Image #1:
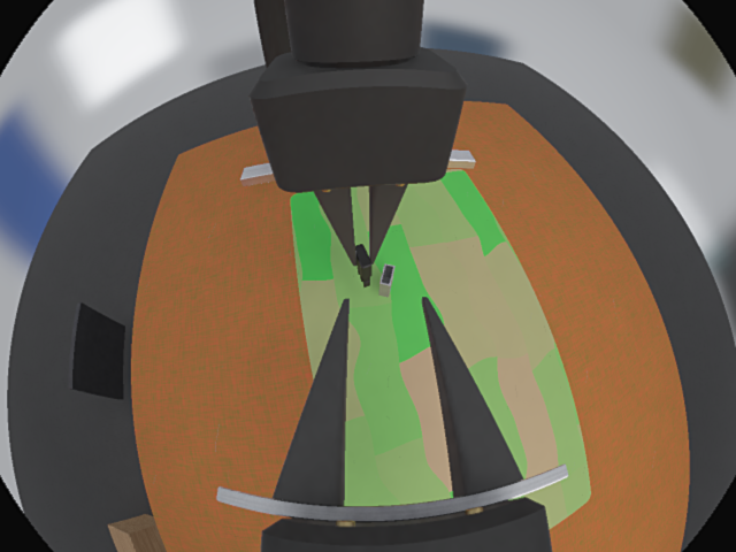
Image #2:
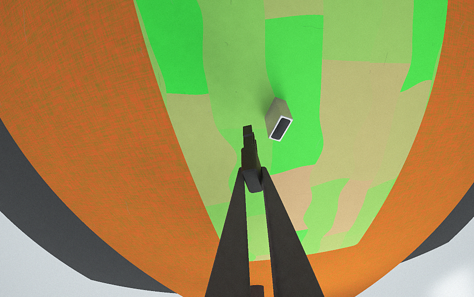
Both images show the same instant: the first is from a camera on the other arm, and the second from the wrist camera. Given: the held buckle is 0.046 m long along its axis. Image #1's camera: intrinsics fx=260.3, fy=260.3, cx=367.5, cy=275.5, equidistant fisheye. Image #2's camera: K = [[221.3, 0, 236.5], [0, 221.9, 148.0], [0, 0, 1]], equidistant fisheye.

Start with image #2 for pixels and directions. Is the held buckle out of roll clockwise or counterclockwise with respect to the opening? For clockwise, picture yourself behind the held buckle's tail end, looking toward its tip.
Counterclockwise
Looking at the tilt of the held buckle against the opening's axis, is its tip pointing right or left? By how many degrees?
Right, 1°
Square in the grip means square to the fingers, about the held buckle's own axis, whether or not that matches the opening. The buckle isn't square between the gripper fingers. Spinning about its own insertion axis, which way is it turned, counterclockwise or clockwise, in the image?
counterclockwise
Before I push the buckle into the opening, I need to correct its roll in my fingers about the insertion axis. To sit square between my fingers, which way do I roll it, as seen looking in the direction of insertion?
Clockwise
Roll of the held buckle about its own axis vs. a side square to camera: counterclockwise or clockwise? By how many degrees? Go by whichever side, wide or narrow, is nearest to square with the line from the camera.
Counterclockwise, 11°
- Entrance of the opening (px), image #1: (387, 274)
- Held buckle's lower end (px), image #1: (364, 279)
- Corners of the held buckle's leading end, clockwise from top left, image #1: (357, 273), (364, 271), (370, 285), (364, 287)
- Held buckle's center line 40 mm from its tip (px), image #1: (362, 259)
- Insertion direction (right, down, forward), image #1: [0.01, 0.46, 0.89]
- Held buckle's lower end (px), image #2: (249, 134)
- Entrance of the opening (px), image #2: (280, 129)
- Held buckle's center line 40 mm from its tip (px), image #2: (252, 174)
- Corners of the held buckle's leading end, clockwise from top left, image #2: (242, 126), (251, 124), (256, 141), (248, 143)
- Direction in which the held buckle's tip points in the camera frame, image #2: [0.00, -0.67, 0.74]
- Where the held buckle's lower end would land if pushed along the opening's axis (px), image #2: (249, 133)
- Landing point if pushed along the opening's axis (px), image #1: (364, 280)
